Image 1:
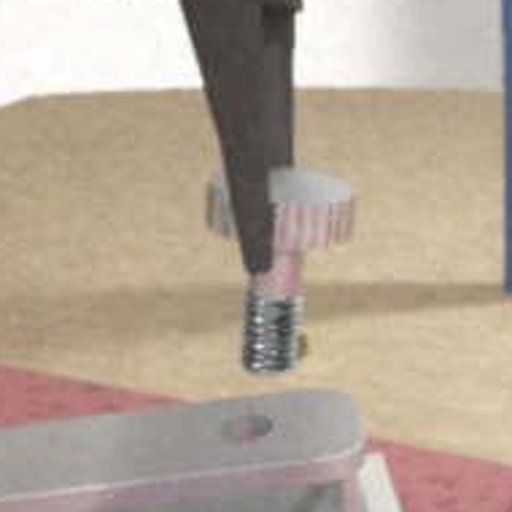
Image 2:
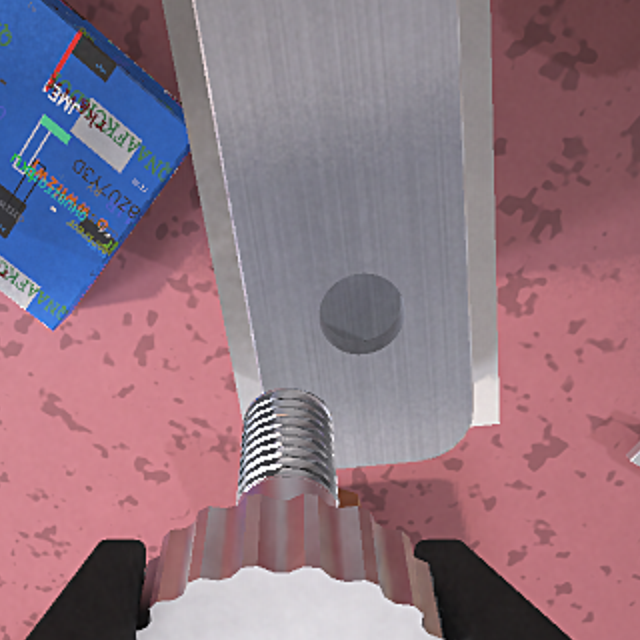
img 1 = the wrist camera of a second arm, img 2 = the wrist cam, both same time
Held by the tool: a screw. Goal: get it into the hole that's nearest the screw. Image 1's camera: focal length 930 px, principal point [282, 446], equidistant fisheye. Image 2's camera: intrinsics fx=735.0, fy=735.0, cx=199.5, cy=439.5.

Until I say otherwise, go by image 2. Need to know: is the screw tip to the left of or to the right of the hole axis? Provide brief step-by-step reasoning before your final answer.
Leading end at [287, 422], hole at [361, 315]
Gap along the axis ≈ 20.8 mm
Pushed straight in, it lands at [293, 363]
Its miss has a component of 69.0 px left
Scale that way ≈ 6.61 px/mm
Offset = 69.0 / 6.61 = 10.4 mm
=> Left
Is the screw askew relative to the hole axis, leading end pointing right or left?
Left
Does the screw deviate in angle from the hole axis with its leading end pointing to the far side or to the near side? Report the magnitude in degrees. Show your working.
Leading end at [287, 422]
30 mm back along its center line: [286, 599]
If it were straight, that would be at [274, 560]
The difference has a component of 42.3 px to the far side
At about 8.1 px/mm, that's 42.3 / 8.1 = 5.2 mm
Its rear end leans asin(5.2 / 30) = 10° that way, so its leading end points to the near side
=> Near side, 10°
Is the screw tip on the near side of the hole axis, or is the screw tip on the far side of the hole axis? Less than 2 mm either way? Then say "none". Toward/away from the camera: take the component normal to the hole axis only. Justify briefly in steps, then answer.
Image 2: leading end at [287, 422], hole at [361, 315]
Image 1: leading end at [267, 365], hole at [244, 428]
Let g be the gap along the axis, d the offset away from image 2's camera, and s the offset to the right in image 2
s ≈ -10.4 mm
In image 2 it looks 12.2 mm out along the axis: 0.32 g + 0.94 d + 0.14 s = 12.2
In image 1 it looks 12.3 mm out along the axis: 0.86 g - 0.06 d + 0.5 s = 12.3
Solving: g = 20.9 mm, d = 7.4 mm
=> Far side
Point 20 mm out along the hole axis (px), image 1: [234, 349]
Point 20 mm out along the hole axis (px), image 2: [368, 365]
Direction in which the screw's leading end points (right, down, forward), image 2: [0.10, -0.61, 0.78]
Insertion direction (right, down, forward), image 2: [0.15, -0.47, 0.87]
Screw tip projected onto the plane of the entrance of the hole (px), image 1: [276, 450]
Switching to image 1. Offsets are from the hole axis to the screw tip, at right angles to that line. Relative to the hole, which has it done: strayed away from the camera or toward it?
toward
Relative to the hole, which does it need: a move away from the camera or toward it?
away
